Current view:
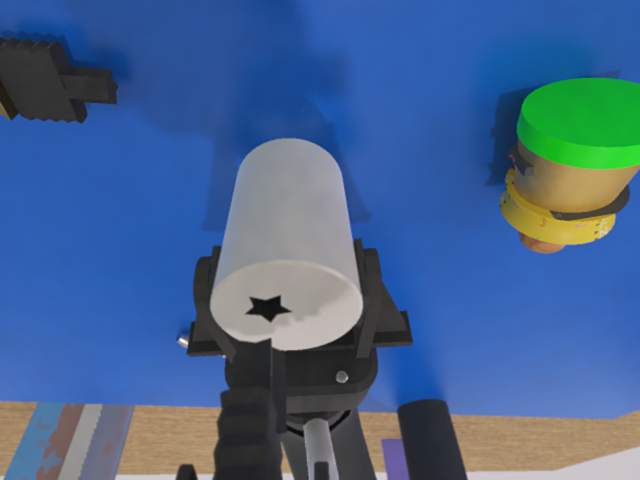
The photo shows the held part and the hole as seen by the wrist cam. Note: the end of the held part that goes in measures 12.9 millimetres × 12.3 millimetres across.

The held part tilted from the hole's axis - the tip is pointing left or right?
Left
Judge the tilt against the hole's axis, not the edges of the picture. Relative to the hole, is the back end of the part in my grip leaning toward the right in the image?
Yes
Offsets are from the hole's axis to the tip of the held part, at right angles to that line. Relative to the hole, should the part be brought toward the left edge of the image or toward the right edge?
It should be brought toward the right edge.
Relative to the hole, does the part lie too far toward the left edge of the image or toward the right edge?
It lies too far toward the left edge.
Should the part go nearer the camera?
No
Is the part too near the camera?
Yes
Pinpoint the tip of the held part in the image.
(257, 349)
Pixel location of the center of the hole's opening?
(267, 308)
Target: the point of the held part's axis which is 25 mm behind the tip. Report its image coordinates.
(252, 470)
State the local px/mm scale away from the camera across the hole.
2.2
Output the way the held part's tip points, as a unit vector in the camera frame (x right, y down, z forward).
[-0.07, -0.71, 0.70]
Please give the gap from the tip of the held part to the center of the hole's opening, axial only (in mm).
12.9 mm
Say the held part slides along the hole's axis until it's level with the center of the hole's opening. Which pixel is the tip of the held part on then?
(261, 305)
